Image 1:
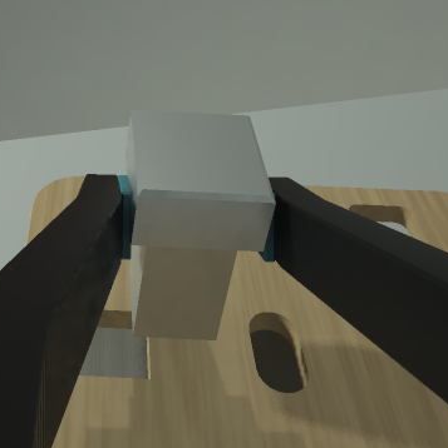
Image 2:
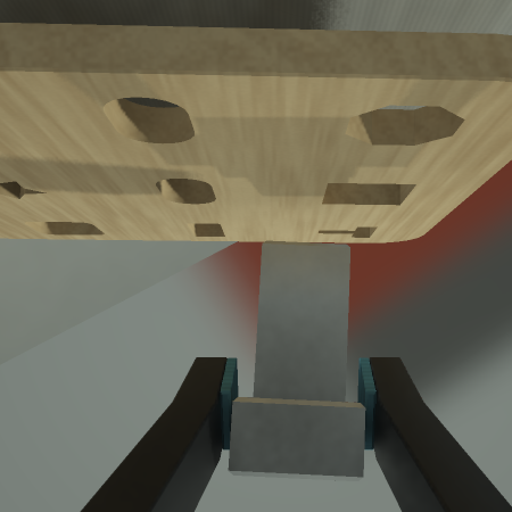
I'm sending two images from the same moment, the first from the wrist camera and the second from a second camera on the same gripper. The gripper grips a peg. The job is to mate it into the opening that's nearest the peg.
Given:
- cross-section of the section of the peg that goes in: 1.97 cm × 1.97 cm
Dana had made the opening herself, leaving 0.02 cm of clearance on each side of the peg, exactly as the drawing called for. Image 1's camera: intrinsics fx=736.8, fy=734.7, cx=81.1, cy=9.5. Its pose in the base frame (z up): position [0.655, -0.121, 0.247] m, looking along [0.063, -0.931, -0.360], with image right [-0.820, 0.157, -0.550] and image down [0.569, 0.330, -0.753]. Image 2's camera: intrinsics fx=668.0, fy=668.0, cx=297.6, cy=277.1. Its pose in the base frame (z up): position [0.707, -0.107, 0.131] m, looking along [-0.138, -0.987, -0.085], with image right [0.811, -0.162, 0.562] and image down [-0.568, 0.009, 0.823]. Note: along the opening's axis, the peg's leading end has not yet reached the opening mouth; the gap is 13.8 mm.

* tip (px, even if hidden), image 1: [170, 305]
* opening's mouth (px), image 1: [109, 342]
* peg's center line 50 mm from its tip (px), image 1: [198, 151]
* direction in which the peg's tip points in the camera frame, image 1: [-0.06, 0.86, 0.50]
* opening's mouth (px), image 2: [366, 194]
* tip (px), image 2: [306, 251]
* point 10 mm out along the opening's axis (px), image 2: [366, 235]
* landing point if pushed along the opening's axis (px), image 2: [306, 194]
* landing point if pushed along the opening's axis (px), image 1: [166, 343]
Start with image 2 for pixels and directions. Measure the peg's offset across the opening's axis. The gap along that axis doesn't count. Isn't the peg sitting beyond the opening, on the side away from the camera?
No
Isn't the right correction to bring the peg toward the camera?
No
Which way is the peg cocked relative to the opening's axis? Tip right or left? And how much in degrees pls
right, 2°
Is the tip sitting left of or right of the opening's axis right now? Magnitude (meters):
left, 0.0144 m
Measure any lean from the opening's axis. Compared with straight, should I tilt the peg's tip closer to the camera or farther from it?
Closer to the camera.
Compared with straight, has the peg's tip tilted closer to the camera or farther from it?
Farther from the camera.
